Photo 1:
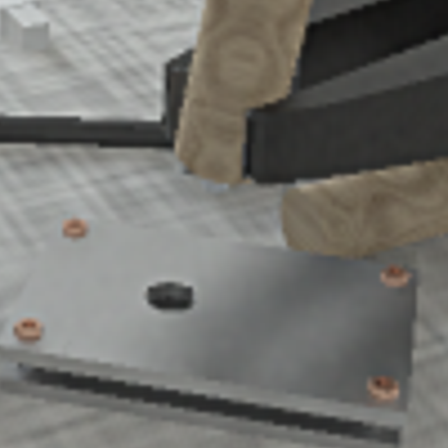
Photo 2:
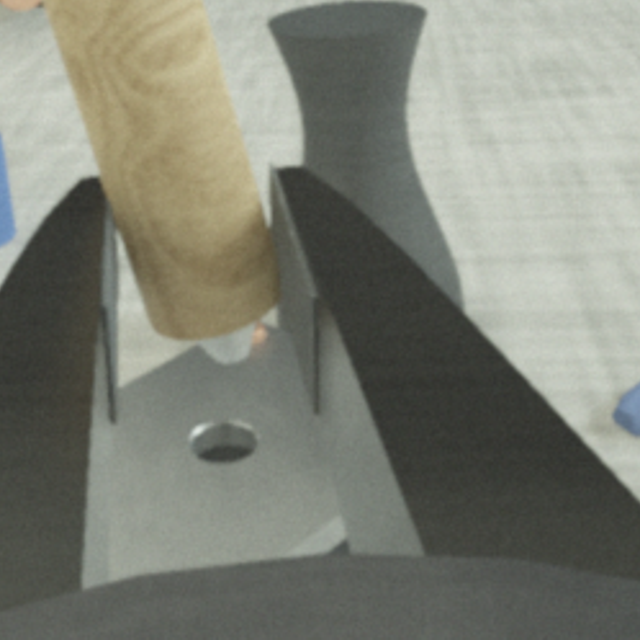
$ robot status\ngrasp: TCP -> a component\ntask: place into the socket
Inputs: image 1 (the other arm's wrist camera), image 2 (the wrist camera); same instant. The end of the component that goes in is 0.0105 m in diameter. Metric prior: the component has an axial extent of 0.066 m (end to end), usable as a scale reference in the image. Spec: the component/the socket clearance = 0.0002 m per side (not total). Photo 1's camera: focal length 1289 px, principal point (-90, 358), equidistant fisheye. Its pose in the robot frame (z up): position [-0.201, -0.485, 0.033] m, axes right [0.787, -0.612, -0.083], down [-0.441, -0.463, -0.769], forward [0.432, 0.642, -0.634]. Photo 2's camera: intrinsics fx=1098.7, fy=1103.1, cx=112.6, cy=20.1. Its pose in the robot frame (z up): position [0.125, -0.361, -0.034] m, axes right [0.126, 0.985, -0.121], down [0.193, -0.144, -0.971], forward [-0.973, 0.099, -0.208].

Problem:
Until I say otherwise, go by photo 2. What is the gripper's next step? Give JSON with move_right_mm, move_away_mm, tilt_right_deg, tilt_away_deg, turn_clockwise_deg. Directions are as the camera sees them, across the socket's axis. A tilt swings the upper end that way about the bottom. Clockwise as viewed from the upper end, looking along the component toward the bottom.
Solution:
{"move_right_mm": -2.8, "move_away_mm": 12.7, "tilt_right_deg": 10, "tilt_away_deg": 2, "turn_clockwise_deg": 0}
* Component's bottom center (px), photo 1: (213, 186)
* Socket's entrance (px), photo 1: (171, 296)
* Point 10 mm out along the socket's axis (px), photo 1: (173, 258)
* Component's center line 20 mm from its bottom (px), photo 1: (231, 111)
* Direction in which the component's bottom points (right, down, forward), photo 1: [-0.04, 0.68, 0.73]
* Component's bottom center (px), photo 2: (232, 352)
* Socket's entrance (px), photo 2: (223, 441)
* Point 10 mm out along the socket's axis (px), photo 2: (217, 384)
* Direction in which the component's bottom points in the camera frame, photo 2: [0.29, 0.93, 0.23]
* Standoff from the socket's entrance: 22.4 mm
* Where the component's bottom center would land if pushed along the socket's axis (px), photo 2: (247, 490)
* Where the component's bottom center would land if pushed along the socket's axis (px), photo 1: (208, 271)
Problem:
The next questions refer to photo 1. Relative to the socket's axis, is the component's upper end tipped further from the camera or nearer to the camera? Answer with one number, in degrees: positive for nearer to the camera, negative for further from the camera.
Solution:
6.3
